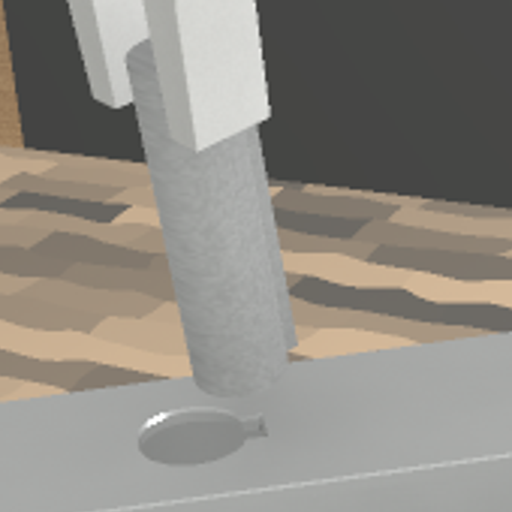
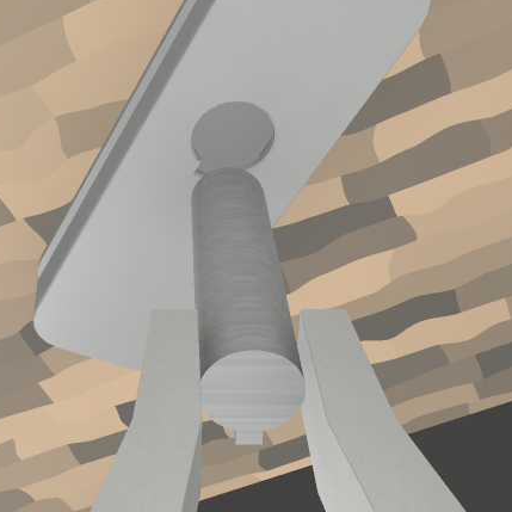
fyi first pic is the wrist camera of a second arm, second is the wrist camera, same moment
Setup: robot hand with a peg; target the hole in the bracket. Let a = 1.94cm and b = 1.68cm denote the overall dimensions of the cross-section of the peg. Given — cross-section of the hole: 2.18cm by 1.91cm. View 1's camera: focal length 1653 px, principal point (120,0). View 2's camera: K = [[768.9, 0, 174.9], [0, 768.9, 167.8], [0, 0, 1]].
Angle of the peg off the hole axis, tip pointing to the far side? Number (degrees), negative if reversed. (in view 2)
8
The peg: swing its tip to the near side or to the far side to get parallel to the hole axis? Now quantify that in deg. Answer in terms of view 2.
near side, 8°
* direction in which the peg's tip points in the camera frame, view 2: [0.00, -0.45, 0.89]
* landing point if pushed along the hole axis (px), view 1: (246,420)
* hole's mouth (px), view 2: (234,139)
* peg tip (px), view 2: (227,200)
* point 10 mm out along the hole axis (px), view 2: (240,163)
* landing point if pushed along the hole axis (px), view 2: (222,175)
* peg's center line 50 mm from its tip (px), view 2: (245,343)
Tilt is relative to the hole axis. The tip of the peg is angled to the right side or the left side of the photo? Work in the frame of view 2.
It is angled to the right side.
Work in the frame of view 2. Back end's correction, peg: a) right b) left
a
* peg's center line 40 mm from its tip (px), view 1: (199,167)
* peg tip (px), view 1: (240,368)
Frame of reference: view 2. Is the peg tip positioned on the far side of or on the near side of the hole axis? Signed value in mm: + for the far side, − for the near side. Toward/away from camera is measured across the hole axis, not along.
9.1
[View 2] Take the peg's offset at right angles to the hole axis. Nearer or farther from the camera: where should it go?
nearer
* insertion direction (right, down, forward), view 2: [-0.08, -0.56, 0.82]
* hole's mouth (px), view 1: (192,435)
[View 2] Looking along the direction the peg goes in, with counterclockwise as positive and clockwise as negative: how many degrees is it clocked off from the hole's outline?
28°
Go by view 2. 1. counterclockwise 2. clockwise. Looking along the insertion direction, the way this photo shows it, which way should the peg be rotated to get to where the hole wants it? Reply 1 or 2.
2
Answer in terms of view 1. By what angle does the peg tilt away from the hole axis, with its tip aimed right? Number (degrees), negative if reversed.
4
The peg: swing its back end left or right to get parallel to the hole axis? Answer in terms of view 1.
right
